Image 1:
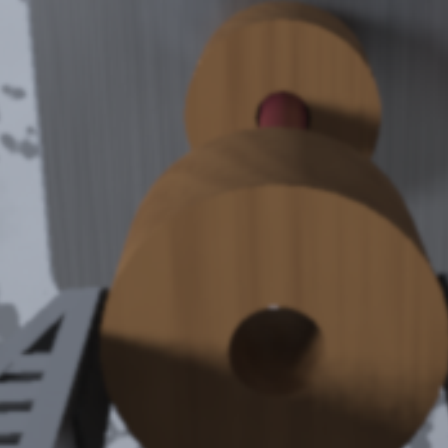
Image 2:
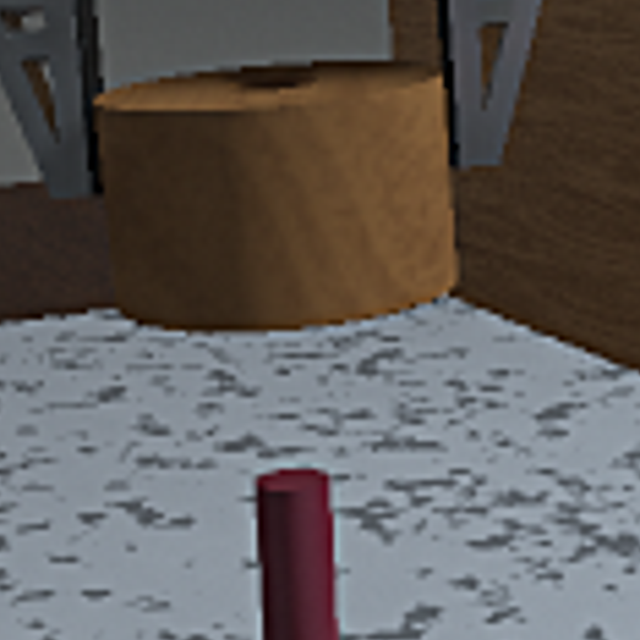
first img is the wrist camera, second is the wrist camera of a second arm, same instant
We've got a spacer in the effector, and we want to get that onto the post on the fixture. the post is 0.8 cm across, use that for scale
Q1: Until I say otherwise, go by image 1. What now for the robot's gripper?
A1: It's lined up and straight, so guide it straight on.

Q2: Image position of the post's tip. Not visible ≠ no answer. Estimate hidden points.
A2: (280, 211)

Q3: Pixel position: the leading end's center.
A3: (274, 269)

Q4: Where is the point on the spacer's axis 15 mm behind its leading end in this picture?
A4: (276, 325)

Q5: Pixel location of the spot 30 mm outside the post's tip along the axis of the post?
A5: (276, 306)

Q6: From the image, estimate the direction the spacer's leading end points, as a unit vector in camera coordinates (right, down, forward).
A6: [-0.08, -0.32, 0.94]

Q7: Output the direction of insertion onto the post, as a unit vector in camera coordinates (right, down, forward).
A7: [-0.05, -0.32, 0.95]

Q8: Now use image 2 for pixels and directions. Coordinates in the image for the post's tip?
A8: (292, 479)

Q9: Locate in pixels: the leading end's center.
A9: (286, 293)

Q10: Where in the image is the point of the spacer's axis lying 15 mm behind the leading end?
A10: (273, 144)

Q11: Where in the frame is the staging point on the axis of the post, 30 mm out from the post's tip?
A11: (276, 188)

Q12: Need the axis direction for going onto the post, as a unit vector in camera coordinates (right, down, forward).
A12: [0.05, 0.96, 0.27]

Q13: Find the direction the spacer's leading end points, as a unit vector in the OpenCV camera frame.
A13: [0.08, 0.96, 0.27]

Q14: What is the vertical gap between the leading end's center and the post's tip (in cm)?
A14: 1.93

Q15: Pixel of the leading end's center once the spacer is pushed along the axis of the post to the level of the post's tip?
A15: (296, 478)

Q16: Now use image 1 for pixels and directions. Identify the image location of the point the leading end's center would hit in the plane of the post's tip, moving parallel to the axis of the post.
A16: (276, 213)

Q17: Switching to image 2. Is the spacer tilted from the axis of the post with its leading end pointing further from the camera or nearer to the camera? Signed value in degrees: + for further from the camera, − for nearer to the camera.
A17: 0
